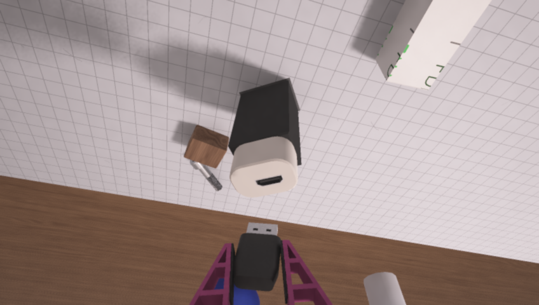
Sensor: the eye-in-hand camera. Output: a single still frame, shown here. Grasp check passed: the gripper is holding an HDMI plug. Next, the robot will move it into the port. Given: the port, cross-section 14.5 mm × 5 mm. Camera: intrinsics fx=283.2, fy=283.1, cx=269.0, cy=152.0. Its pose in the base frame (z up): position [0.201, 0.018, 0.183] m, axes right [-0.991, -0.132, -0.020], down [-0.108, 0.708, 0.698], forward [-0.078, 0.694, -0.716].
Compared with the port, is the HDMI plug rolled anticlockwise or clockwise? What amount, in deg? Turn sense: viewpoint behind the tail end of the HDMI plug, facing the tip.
clockwise, 18°
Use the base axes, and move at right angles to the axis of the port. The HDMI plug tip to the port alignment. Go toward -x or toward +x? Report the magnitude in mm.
-x, 1 mm
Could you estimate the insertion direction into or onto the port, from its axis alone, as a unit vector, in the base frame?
[-0.03, 0.07, -1.00]
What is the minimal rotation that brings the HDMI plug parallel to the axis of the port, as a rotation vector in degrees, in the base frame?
[-8, -5, 0]
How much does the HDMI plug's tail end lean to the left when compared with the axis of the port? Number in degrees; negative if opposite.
+4
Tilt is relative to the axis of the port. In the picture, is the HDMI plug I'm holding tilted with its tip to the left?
No
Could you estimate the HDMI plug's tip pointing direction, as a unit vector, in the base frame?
[-0.12, 0.21, -0.97]
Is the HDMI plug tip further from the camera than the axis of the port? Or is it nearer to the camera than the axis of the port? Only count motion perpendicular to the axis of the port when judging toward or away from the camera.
further
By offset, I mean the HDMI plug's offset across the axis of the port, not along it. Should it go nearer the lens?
Yes
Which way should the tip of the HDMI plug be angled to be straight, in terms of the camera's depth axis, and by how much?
Toward the camera, 9°
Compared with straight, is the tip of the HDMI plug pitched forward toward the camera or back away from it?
The tip is pitched back away from the camera.
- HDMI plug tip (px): (263,226)
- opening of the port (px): (269,181)
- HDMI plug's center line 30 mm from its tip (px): (253,283)
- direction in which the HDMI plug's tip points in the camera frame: [0.11, -0.51, 0.85]
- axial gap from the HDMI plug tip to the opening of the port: 26 mm
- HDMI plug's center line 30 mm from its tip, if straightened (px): (258,289)
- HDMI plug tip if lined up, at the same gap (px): (267,220)
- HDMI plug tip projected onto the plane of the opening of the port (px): (266,187)
